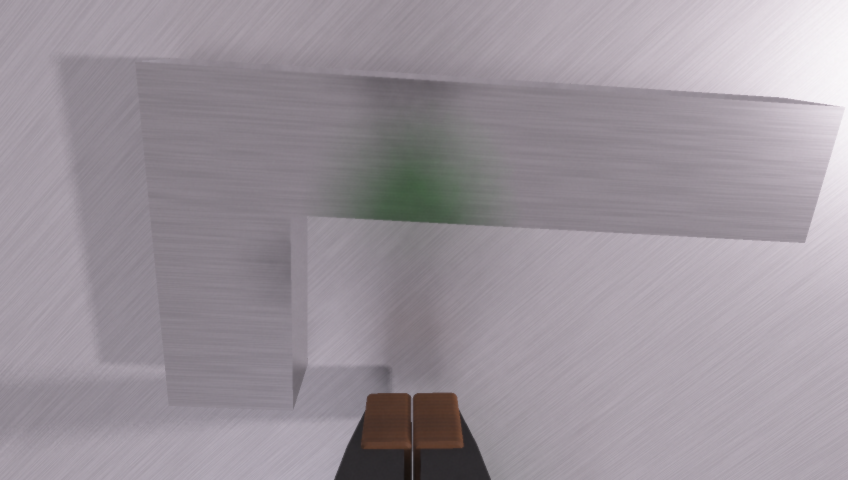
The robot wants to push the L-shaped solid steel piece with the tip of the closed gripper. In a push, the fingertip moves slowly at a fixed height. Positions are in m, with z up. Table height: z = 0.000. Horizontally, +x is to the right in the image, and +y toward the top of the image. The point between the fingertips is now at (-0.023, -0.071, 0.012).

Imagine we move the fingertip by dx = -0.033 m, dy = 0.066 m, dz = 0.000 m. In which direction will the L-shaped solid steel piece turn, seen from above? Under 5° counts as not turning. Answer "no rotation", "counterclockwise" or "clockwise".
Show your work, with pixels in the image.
The push goes from (412, 419) to (230, 117).
In the image, it goes mostly up.
The center of mass is at (418, 189).
The push's line passes left of the center of mass.
Pushing up, left of the center of mass, turns it clockwise.
Answer: clockwise
